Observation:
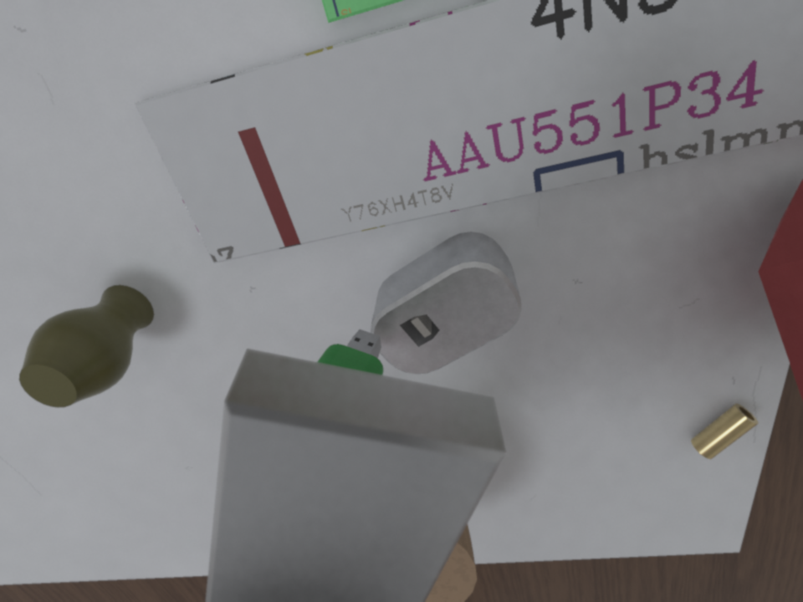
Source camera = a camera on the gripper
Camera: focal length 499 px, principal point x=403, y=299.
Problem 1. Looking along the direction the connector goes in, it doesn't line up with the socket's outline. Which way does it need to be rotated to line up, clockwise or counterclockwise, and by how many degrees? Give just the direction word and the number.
clockwise 39
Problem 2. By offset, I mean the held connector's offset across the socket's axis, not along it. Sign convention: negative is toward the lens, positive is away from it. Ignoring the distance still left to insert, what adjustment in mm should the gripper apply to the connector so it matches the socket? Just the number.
-3.3
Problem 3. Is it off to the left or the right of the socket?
left
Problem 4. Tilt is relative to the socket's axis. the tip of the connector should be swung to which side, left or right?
left
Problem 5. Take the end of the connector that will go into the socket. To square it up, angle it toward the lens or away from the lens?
Toward the lens
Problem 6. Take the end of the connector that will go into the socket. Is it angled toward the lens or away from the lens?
Away from the lens
